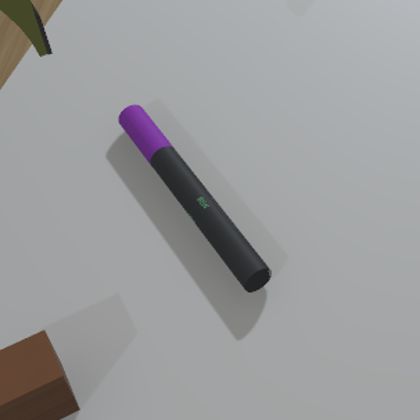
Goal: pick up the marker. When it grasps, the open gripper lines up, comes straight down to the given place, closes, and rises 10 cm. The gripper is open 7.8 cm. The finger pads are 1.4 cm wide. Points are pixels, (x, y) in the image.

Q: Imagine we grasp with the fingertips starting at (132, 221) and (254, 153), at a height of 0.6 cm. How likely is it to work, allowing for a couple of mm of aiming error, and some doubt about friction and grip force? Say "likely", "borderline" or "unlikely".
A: likely
